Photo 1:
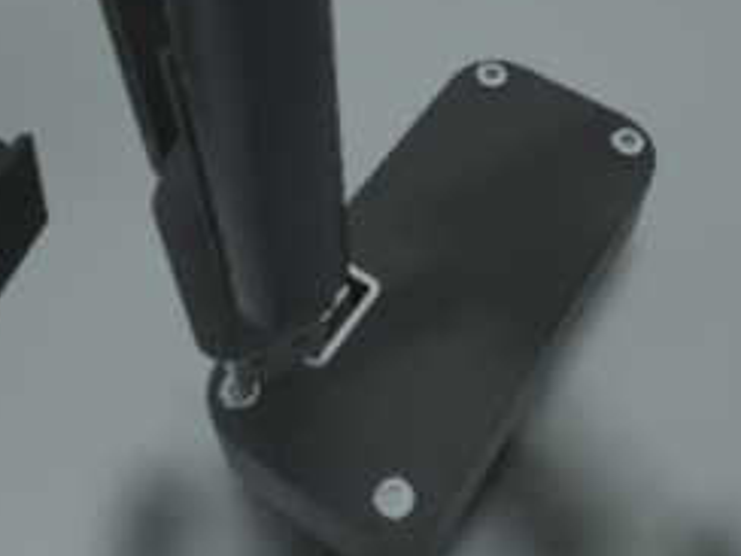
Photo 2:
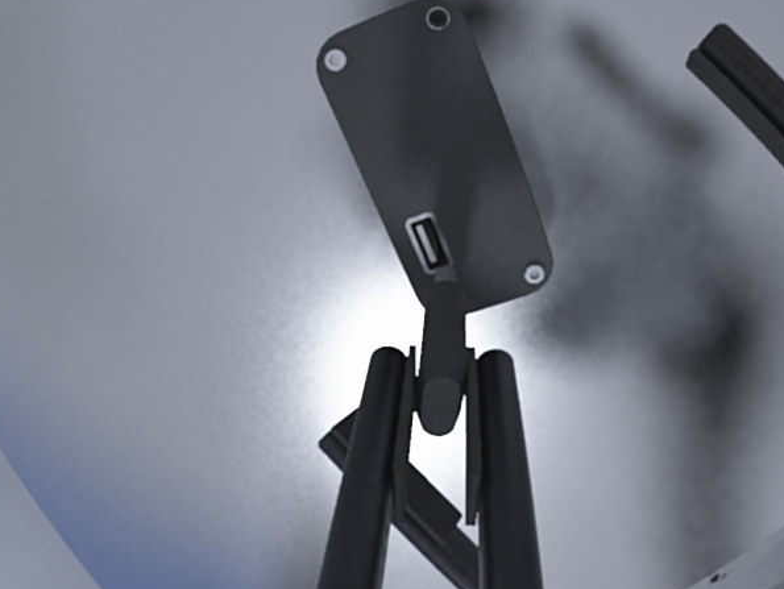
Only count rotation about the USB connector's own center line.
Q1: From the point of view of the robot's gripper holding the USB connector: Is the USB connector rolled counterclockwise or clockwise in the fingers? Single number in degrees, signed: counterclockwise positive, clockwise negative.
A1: -4
